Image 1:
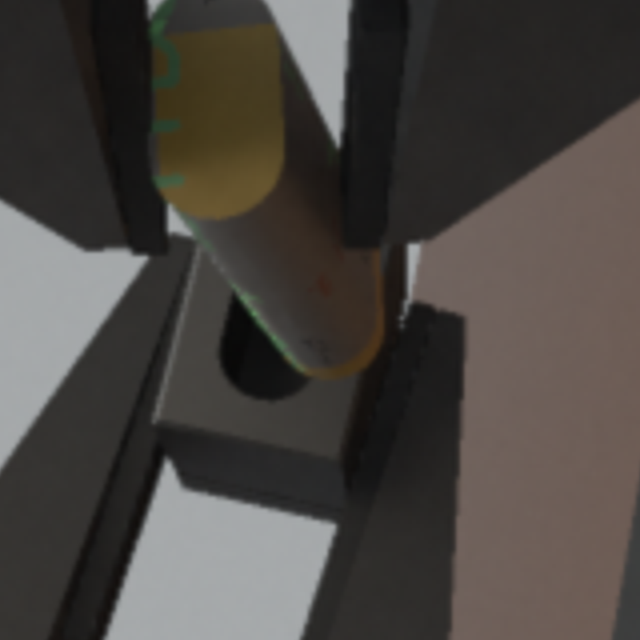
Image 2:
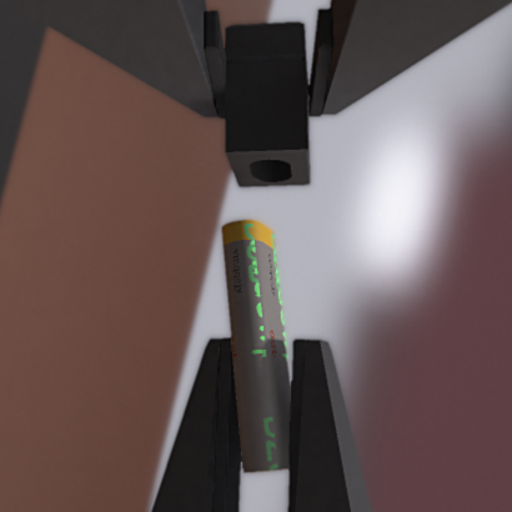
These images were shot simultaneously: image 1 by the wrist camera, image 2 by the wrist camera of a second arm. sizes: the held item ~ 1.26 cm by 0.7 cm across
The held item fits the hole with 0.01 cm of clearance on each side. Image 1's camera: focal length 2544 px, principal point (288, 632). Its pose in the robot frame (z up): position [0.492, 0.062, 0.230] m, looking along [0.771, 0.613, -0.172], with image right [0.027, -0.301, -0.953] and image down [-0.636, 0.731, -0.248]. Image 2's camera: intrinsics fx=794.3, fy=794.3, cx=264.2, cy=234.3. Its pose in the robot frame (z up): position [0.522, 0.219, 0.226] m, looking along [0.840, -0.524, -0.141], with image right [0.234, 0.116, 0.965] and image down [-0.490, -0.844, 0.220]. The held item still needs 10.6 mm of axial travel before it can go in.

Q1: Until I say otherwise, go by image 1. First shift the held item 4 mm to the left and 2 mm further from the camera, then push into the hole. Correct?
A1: Not yet. Tilt the held item's rear end 7 degrees to the right, pivoting on its tip. Turn it 17 degrees clockwise, as seen from its rear end. Then make that move, and guide it straight in.
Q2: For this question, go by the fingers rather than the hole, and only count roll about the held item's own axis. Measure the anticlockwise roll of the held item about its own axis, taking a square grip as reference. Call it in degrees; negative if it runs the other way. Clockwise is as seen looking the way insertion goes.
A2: 2
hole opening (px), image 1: (279, 312)
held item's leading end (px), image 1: (329, 285)
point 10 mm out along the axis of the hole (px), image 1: (270, 271)
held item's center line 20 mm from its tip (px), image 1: (278, 203)
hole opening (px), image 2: (270, 171)
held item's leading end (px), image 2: (247, 230)
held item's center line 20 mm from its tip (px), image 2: (259, 345)
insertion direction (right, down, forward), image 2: [-0.01, -0.97, 0.23]
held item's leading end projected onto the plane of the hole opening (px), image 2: (247, 171)
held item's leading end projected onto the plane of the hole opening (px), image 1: (334, 328)
